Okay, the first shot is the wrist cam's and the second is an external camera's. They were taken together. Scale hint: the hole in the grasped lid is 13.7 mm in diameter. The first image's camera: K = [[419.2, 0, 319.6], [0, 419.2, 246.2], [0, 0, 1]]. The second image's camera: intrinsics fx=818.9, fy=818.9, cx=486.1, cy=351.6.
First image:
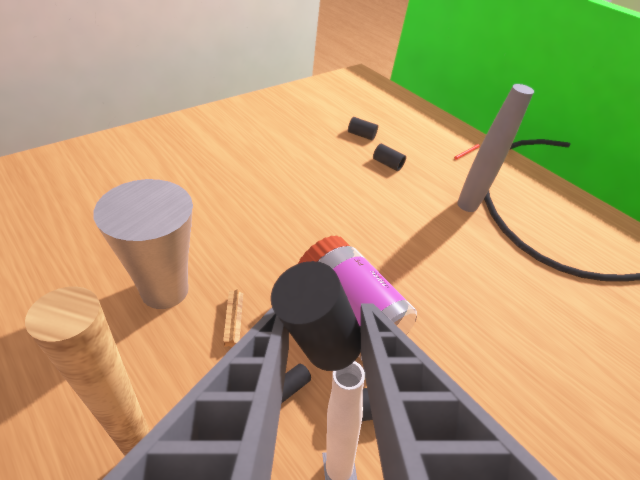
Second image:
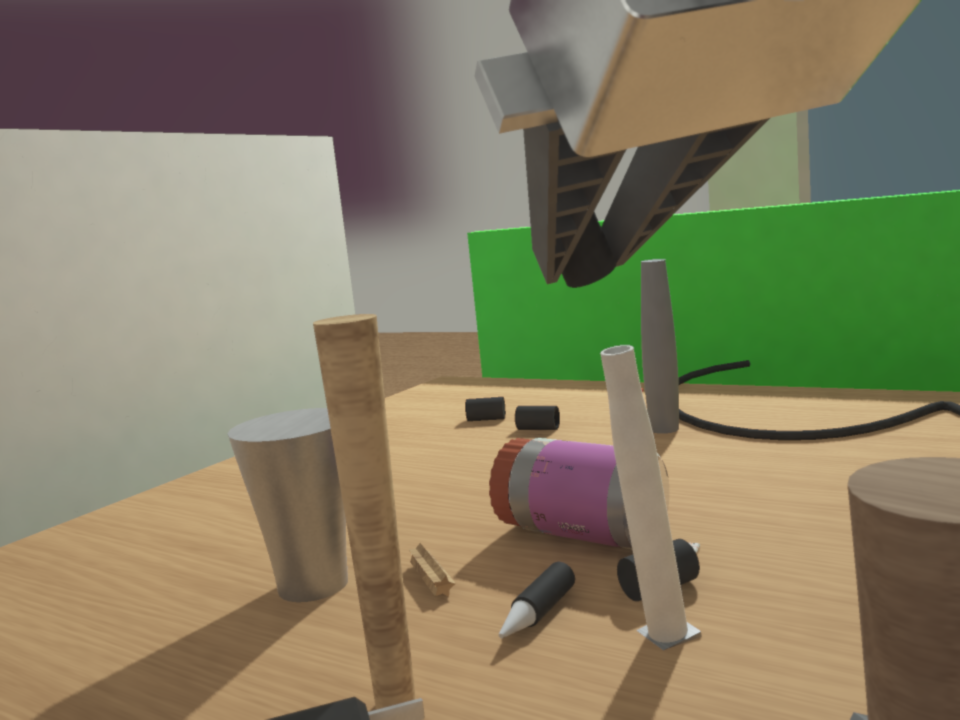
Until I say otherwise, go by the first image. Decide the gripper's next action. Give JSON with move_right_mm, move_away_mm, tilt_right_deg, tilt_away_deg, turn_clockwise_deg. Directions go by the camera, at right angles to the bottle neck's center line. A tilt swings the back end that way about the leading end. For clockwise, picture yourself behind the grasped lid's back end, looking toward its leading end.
{"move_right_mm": 5.6, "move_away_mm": 4.5, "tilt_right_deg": 15, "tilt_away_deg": 6, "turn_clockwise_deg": 0}
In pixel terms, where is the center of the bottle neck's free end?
(348,374)
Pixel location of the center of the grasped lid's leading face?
(334,342)
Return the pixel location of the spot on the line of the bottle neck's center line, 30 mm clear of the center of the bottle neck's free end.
(352,330)
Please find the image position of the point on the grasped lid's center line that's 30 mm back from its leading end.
(305,292)
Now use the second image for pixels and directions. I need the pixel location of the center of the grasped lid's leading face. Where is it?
(591,274)
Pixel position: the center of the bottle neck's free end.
(616,350)
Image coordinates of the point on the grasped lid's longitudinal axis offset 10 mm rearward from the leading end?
(580,249)
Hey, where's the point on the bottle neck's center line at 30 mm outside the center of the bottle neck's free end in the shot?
(601,268)
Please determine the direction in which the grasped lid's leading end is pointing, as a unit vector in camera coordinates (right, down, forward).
[0.42, 0.84, 0.35]
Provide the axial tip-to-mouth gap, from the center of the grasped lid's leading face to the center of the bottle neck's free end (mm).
29.5 mm
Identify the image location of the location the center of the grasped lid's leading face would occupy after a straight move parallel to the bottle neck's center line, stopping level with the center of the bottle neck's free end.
(606,356)
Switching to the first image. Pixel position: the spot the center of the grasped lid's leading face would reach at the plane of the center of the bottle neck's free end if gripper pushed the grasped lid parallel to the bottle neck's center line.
(332,384)
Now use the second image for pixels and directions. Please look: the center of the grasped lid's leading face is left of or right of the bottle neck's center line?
left
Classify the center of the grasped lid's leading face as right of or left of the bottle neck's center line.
left
